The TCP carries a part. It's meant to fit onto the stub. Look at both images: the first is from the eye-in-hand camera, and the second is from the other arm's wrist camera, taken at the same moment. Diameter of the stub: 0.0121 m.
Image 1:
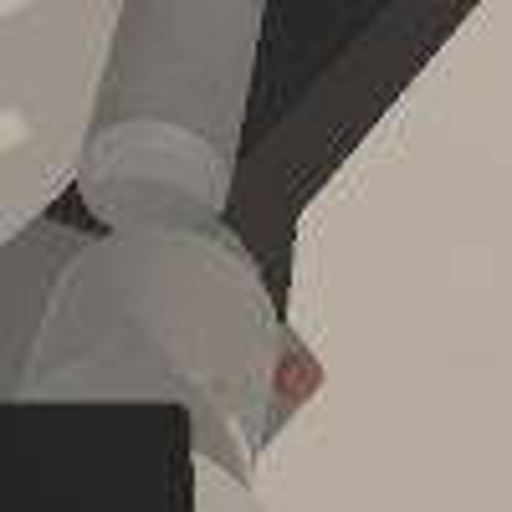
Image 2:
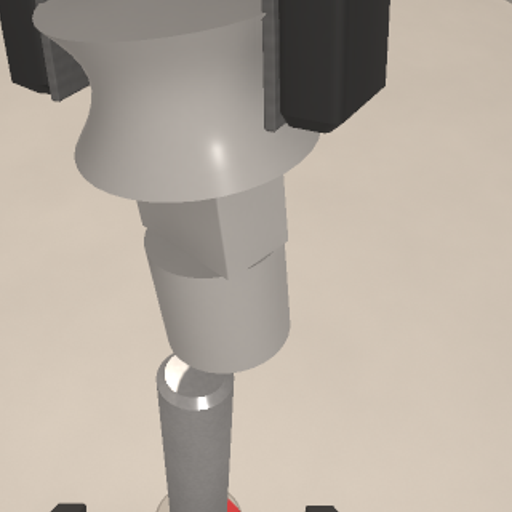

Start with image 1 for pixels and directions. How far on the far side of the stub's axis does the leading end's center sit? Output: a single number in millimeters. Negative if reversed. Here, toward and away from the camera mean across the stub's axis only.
+4
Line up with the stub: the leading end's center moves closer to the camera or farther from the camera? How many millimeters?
closer, 4 mm
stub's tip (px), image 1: [149, 192]
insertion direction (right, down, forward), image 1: [0.15, -0.49, 0.86]
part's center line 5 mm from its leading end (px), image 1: [154, 362]
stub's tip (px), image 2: [194, 372]
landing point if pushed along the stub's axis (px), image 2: [227, 371]
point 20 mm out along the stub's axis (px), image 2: [192, 281]
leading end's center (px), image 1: [164, 325]
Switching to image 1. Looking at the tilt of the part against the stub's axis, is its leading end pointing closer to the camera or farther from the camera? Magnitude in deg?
farther, 8°
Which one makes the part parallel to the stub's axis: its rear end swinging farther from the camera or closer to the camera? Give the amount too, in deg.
farther, 8°
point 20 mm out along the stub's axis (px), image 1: [109, 365]
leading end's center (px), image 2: [228, 327]
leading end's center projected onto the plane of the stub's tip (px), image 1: [182, 237]
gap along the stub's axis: 10 mm
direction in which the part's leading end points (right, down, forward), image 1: [0.16, -0.36, 0.92]
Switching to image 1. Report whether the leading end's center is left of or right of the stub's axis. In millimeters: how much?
right, 3 mm
